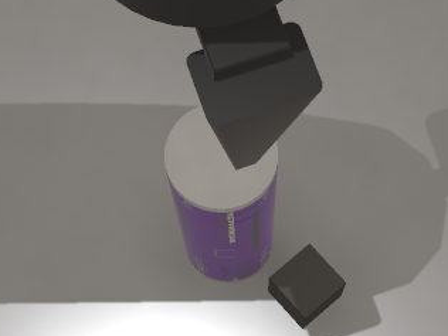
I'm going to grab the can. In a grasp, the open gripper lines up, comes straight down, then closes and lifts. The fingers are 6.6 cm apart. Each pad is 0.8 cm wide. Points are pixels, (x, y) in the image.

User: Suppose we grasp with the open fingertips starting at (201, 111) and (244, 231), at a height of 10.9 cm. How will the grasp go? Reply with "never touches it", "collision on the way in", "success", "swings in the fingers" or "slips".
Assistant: success
